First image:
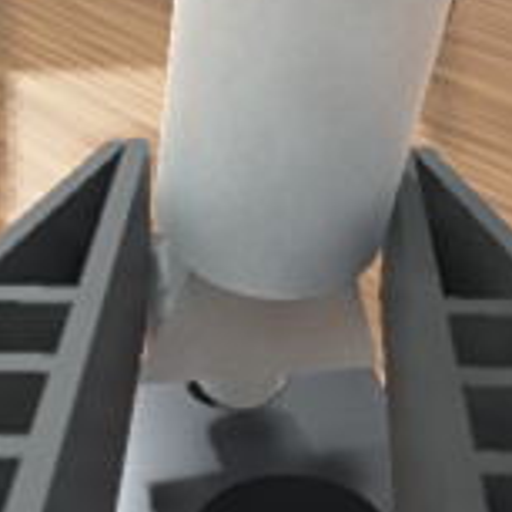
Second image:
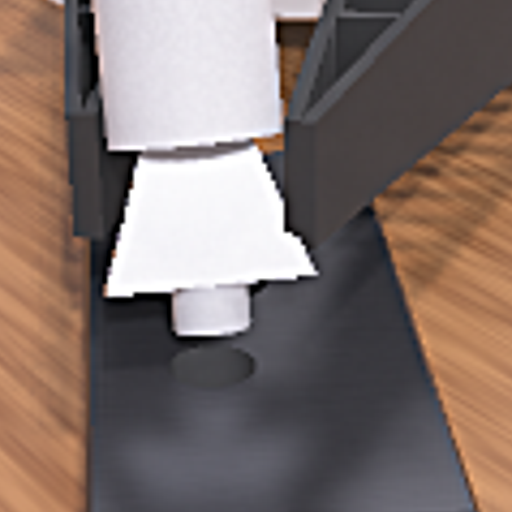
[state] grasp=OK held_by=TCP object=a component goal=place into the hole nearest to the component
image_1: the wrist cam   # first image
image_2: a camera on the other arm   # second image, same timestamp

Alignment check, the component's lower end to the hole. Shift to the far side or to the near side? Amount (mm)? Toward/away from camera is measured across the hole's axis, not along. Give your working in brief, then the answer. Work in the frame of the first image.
The first image: lower end at (239, 373), hole at (235, 381)
The second image: lower end at (212, 329), hole at (212, 366)
Let g be the gap along the axis, d the offset away from the first image's camera, and s the offset to the right in the first image
s ≈ 0.4 mm
In the first image it looks 0.8 mm out along the axis: 0.83 g + 0.56 d = 0.8
In the second image it looks 4.1 mm out along the axis: 0.88 g - 0.47 d + 0.08 s = 4.1
Solving: g = 3.0 mm, d = -3.0 mm
=> Far side, 3.0 mm
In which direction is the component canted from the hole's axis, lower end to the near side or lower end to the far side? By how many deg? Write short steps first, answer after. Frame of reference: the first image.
If it were straight, the component would be seen about 56° from end-on
It's seen about 40° from end-on
Its back end leans 56 - 40 = 16° to the near side, so its lower end points to the far side
=> Far side, 16°
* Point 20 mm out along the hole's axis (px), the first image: (236, 196)
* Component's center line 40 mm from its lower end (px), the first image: (305, 27)
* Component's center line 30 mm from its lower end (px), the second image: (187, 57)
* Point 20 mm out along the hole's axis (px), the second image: (208, 200)
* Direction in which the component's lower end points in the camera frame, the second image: [0.11, 0.97, 0.23]
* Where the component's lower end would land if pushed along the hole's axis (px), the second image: (213, 353)
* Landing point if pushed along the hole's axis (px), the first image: (239, 399)
